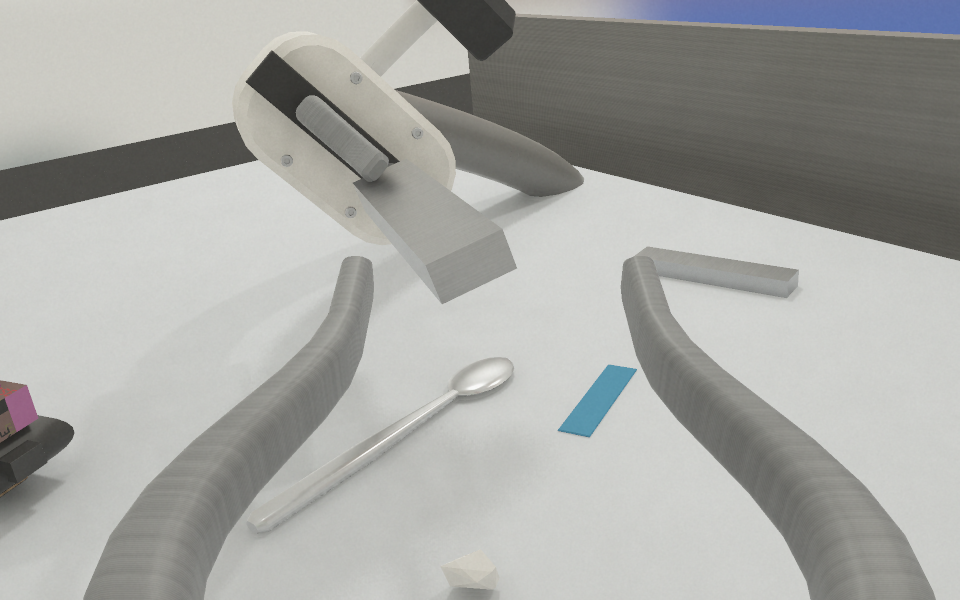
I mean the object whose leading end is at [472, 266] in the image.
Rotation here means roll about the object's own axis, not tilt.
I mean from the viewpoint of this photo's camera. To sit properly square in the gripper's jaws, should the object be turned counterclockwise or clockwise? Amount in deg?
26° counterclockwise

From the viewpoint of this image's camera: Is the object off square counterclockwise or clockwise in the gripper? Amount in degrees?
26° clockwise

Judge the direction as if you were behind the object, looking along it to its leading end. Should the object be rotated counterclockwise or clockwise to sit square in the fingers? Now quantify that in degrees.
26° clockwise

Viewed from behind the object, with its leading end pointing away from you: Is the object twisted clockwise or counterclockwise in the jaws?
counterclockwise
